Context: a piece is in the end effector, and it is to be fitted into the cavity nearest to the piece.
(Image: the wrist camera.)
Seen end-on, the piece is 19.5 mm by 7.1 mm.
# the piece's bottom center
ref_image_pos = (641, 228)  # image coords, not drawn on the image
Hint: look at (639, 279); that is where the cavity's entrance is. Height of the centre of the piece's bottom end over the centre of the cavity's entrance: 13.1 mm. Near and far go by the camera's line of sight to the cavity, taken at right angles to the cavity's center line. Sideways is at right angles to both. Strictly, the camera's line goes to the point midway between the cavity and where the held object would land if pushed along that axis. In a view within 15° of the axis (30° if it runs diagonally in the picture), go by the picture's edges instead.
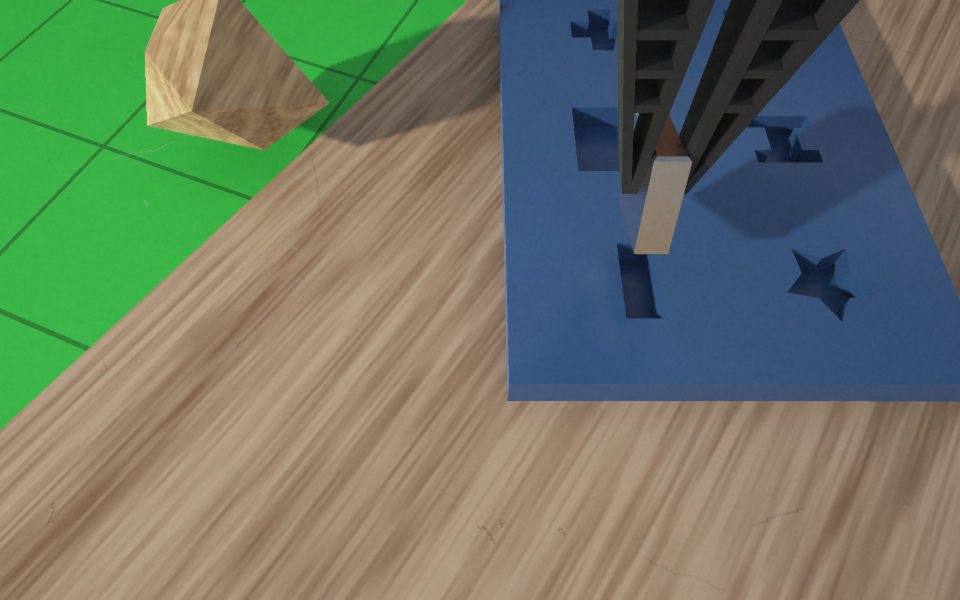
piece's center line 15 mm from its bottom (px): (654, 168)
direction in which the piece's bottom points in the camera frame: [-0.02, 0.74, 0.67]
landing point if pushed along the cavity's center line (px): (629, 262)
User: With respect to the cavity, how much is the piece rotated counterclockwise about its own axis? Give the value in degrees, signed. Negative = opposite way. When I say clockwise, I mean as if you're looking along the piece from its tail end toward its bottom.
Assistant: 0
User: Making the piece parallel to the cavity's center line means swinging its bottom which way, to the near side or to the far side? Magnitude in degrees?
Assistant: far side, 16 deg
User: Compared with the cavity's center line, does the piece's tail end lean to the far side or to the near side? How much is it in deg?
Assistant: far side, 16 deg
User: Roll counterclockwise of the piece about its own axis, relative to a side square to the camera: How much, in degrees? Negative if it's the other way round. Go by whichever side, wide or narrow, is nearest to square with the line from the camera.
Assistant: 17
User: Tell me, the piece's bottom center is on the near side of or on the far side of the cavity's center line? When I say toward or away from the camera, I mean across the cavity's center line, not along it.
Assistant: far side
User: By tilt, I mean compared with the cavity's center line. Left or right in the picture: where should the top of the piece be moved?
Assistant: Right
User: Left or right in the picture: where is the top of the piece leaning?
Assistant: Left
